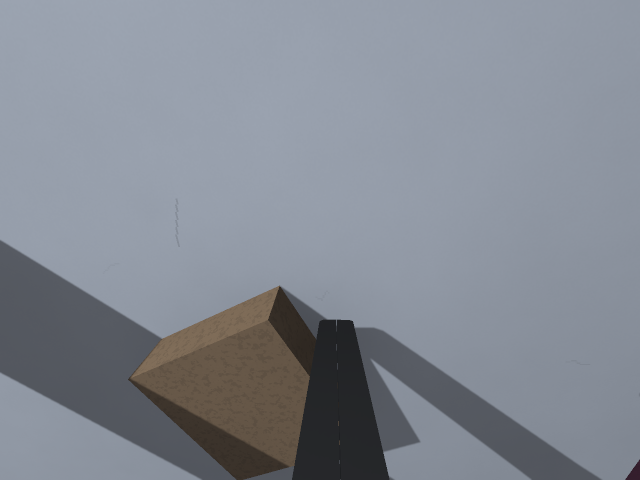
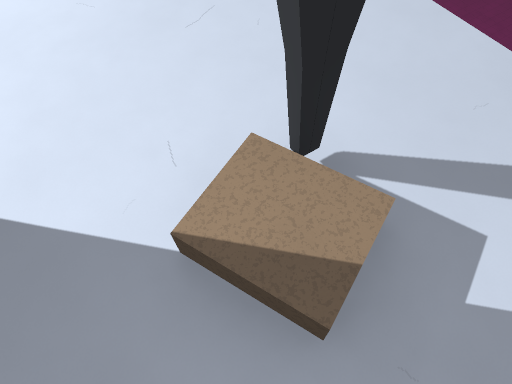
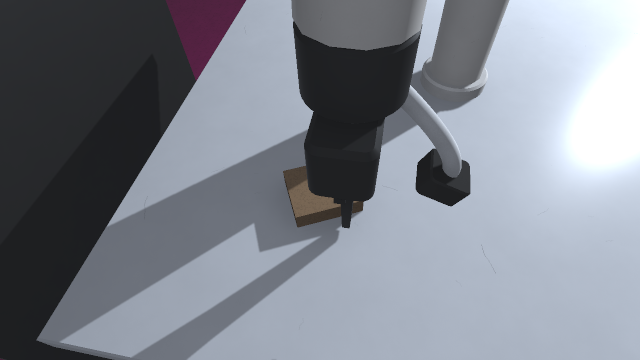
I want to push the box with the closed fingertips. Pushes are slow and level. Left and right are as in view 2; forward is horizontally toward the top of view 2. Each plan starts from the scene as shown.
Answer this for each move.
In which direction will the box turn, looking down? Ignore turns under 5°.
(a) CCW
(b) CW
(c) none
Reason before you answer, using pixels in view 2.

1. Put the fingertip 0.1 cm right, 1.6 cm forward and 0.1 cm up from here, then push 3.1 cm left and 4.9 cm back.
Center of mass: (283, 226)
Path: (304, 124) to (247, 205)
Looking along the push, its line passes 2.1 cm right of the center of mass.
Pushing on the right turns it counterclockwise.
Answer: a

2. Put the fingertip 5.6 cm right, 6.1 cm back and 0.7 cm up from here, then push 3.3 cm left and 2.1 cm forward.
Center of mass: (283, 226)
Path: (450, 253) to (362, 210)
Looking along the push, its line passes 2.3 cm right of the center of mass.
Pushing on the right turns it counterclockwise.
Answer: a

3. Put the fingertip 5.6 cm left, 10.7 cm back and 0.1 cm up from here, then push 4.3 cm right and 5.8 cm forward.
Center of mass: (283, 226)
Path: (171, 379) to (281, 235)
Looking along the push, its line passes 0.1 cm right of the center of mass.
That leaves almost no lever to turn it.
Answer: c

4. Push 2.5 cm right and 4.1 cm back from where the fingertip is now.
Center of mass: (283, 226)
Path: (304, 149) to (365, 218)
Looking along the push, its line passes 3.5 cm left of the center of mass.
Pushing on the left turns it clockwise.
Answer: b

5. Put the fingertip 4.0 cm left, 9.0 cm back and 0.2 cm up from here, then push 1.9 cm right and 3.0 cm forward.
Center of mass: (283, 226)
Path: (218, 329) to (265, 256)
The line of the push goes through the center of mass.
That leaves almost no lever to turn it.
Answer: c

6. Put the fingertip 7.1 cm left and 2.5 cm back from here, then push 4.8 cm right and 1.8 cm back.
Center of mass: (283, 226)
Path: (163, 192) to (261, 223)
The line of the push goes through the center of mass.
That leaves almost no lever to turn it.
Answer: c
